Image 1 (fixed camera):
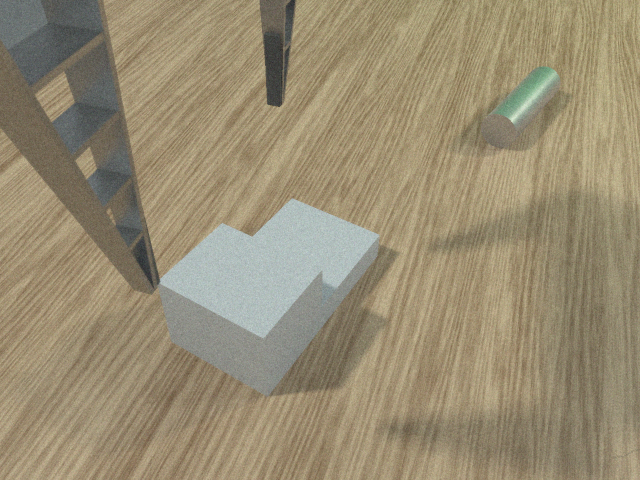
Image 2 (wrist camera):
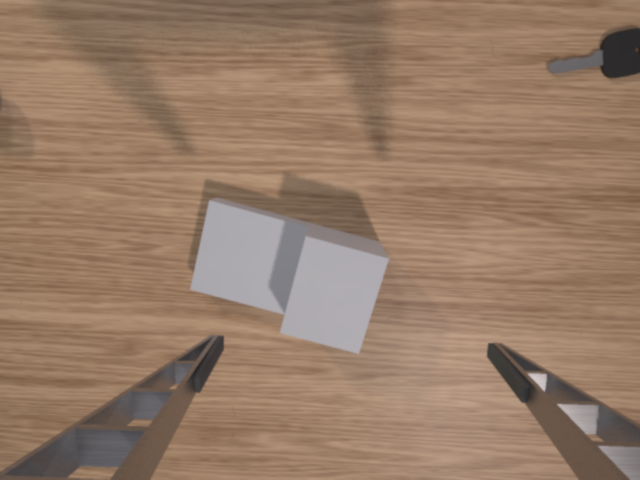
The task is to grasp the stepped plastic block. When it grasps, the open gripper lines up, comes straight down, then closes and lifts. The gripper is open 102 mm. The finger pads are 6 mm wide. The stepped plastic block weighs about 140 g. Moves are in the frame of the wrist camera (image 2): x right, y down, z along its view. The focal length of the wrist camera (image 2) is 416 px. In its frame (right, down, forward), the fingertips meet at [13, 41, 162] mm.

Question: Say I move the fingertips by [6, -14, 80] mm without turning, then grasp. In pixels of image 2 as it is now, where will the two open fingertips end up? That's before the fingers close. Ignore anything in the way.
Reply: [266, 284] and [442, 289]

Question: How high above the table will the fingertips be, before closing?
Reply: 19 mm

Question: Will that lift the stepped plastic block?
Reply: Yes.

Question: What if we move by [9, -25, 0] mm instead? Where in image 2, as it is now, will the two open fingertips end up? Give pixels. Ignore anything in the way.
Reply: [246, 279] and [508, 285]

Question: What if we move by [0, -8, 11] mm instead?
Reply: [230, 315] and [476, 321]
